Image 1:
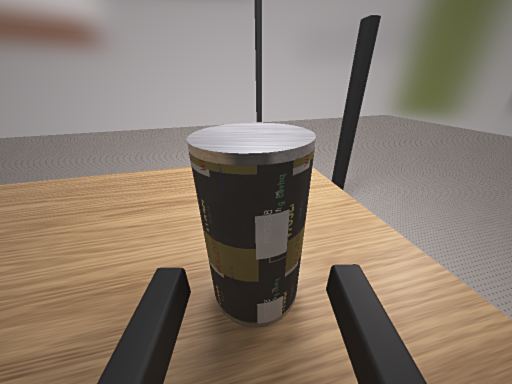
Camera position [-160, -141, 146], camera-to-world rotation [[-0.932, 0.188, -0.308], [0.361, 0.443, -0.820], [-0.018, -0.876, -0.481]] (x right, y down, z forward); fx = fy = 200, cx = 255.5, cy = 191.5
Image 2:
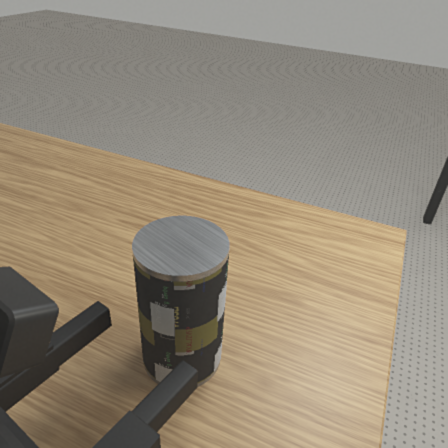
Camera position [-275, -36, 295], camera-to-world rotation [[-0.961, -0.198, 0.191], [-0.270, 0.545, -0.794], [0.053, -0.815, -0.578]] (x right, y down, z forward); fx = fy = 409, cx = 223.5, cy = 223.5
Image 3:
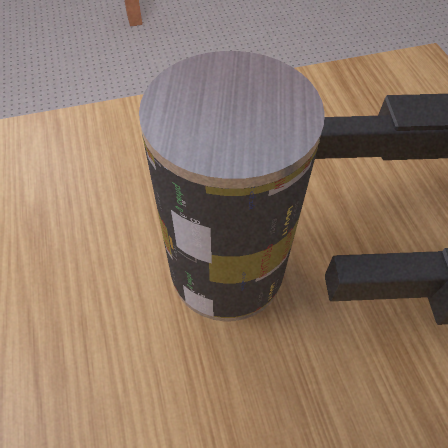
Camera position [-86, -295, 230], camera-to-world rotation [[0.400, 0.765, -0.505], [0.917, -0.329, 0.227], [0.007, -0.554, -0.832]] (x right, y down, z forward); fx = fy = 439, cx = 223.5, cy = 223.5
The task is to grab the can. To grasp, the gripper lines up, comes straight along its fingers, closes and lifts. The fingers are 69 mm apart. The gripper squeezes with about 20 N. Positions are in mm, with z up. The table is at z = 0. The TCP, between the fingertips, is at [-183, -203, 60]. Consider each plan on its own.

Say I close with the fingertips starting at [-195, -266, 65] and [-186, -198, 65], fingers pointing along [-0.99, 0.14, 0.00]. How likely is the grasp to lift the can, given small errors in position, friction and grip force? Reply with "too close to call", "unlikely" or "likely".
unlikely

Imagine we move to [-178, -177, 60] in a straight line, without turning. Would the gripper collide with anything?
No
